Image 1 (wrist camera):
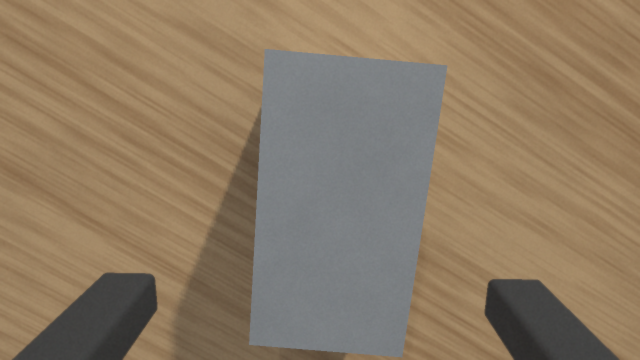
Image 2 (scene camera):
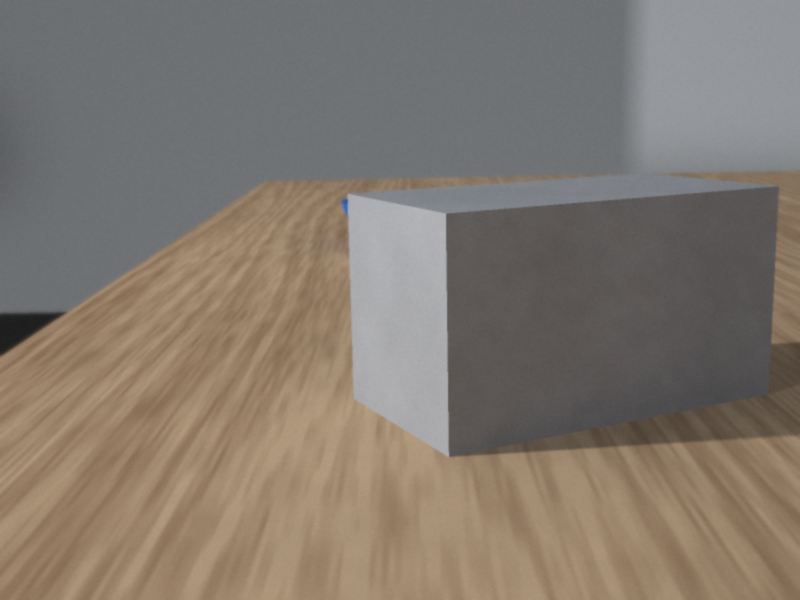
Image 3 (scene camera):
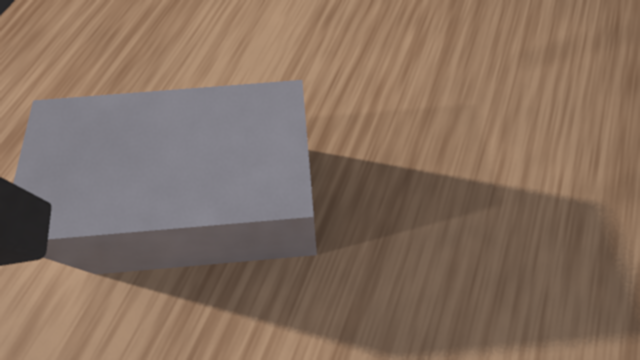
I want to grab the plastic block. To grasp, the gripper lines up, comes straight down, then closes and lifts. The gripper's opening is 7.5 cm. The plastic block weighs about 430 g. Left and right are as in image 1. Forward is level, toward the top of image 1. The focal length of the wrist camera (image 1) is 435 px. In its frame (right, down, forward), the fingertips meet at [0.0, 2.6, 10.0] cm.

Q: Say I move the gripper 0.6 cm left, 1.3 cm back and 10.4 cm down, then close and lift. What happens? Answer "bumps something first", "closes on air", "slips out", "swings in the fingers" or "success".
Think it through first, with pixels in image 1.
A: Open fingertips: [230, 205] and [390, 208]
Their height above the table: 2.5 cm
Way in: a finger hits the plastic block at [407, 251].
Answer: bumps something first
